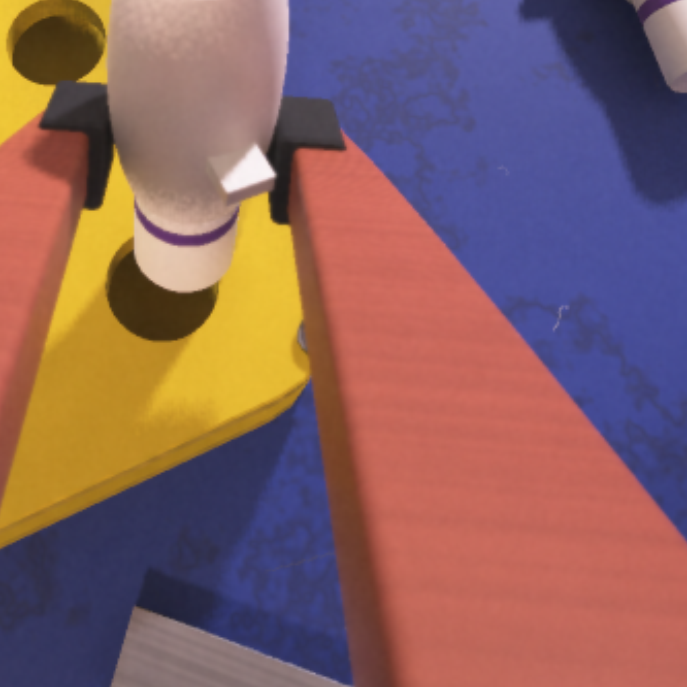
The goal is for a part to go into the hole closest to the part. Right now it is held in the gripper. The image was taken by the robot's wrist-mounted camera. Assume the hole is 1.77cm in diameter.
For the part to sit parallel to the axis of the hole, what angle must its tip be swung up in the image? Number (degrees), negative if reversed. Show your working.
Tip at [183, 249]
50 mm back along its center line: [198, 24]
If it were straight, that would be at [179, 126]
The difference has a component of 109.6 px up in the image
At about 7.68 px/mm, that's 109.6 / 7.68 = 14.3 mm
Its top leans asin(14.3 / 50) = 17° that way, so its tip points down in the image
=> 17
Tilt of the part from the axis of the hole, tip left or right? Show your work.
Tip at [183, 249]
50 mm back along its center line: [198, 24]
If it were straight, that would be at [179, 126]
The difference has a component of 21.3 px right
At about 8.49 px/mm, that's 21.3 / 8.49 = 2.5 mm
Its top leans asin(2.5 / 50) = 3° that way, so its tip points left
=> Left
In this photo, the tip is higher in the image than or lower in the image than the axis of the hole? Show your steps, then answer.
Tip at [183, 249], hole at [162, 283]
Gap along the axis ≈ 2.3 mm
Pushed straight in, it lands at [183, 253]
Its miss has a component of 29.4 px up in the image
Scale that way ≈ 6.36 px/mm
Offset = 29.4 / 6.36 = 4.6 mm
=> Higher
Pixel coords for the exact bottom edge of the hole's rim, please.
[162, 341]
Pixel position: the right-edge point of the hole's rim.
[218, 282]
